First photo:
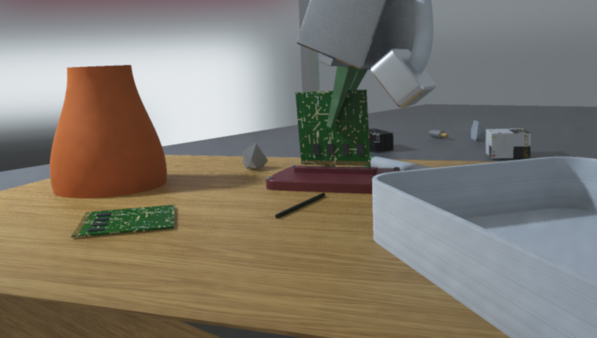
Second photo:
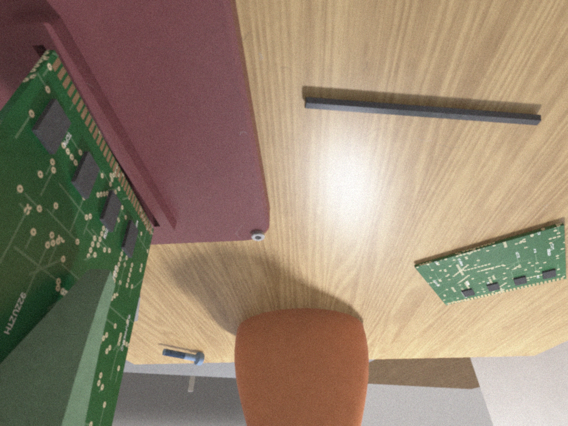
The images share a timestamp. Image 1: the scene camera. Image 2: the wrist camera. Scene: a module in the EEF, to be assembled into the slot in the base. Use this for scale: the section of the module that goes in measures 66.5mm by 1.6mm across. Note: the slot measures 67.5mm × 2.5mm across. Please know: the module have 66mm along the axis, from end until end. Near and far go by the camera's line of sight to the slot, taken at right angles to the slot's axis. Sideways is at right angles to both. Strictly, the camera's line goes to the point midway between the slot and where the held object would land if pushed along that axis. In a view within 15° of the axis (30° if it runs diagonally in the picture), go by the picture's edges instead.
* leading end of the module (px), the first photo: (335, 165)
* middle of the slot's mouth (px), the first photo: (335, 167)
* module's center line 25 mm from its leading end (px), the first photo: (333, 137)
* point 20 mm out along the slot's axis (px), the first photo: (334, 145)
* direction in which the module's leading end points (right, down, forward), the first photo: [0.08, 0.97, 0.22]
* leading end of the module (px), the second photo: (115, 164)
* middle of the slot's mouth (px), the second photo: (114, 161)
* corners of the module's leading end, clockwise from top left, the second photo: (50, 55), (58, 55), (152, 227), (148, 227)
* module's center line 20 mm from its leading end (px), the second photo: (96, 220)
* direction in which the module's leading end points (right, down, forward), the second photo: [-0.07, -0.80, 0.60]
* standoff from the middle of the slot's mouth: 2.5 mm
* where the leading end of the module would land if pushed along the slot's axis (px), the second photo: (118, 159)
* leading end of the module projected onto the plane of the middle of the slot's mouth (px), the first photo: (335, 167)
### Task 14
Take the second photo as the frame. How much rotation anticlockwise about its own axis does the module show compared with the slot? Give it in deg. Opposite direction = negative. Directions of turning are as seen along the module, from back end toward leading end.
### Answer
-5
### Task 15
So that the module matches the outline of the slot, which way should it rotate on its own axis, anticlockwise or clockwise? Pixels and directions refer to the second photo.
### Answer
anticlockwise
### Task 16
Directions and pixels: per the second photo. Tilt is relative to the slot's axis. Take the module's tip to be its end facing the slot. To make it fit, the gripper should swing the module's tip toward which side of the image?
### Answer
Right
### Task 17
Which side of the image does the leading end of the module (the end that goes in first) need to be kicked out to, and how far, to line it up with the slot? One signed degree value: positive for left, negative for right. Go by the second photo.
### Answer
-3°
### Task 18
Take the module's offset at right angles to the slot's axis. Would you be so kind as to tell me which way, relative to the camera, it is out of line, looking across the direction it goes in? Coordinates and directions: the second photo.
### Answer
Toward the camera
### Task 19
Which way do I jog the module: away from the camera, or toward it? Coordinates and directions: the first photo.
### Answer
away
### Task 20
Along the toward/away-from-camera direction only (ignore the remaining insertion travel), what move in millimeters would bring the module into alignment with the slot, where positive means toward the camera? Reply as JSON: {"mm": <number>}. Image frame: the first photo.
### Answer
{"mm": -1.8}
